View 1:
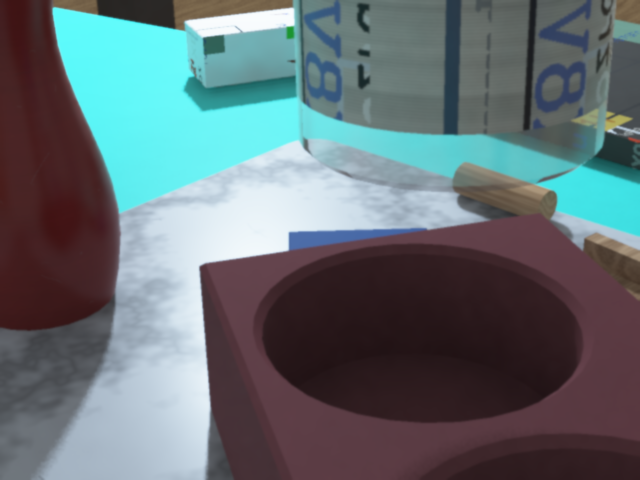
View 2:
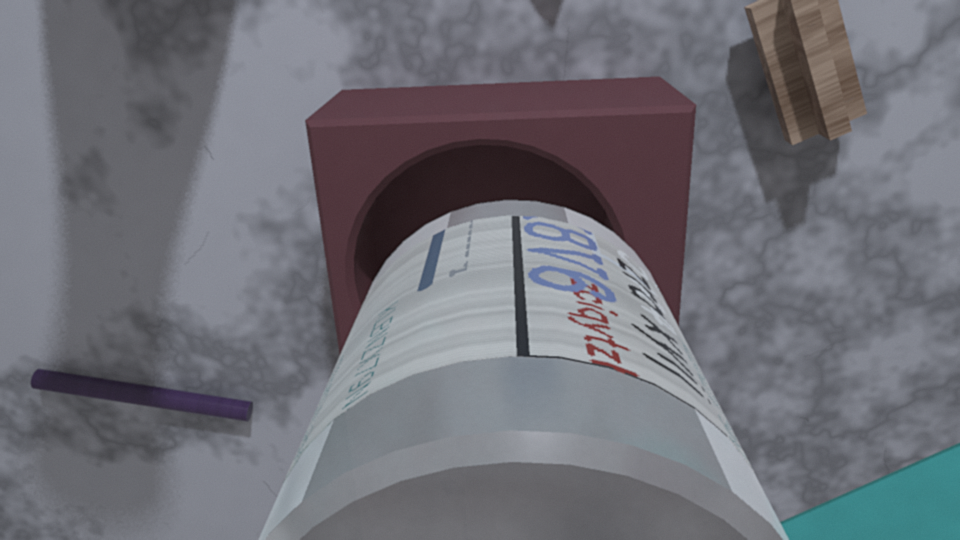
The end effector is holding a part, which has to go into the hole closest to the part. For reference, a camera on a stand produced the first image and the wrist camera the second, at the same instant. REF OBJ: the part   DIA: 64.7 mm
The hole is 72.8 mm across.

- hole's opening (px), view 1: [421, 320]
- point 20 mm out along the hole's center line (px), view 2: [484, 313]
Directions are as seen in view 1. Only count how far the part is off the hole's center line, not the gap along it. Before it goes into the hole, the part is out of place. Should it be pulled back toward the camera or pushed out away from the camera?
Pulled back
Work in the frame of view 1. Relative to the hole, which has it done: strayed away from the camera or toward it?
away
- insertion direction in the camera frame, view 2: [0.03, -0.41, 0.91]
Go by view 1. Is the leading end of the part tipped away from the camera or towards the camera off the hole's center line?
towards
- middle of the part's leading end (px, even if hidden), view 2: [512, 343]
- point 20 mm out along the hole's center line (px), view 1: [423, 242]
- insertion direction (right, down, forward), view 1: [0.02, 0.90, 0.44]
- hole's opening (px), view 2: [486, 279]
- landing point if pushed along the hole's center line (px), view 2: [510, 264]
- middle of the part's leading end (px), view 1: [448, 139]
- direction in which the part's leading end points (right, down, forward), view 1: [0.03, 0.91, 0.41]
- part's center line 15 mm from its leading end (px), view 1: [450, 71]
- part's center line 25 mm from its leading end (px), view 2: [514, 408]
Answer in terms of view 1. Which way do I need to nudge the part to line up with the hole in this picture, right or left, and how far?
Left, 4.7 mm
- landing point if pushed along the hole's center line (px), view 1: [442, 307]
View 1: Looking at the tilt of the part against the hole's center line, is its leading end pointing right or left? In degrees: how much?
0.8 degrees right
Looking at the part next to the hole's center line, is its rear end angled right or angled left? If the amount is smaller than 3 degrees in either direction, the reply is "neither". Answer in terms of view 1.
neither
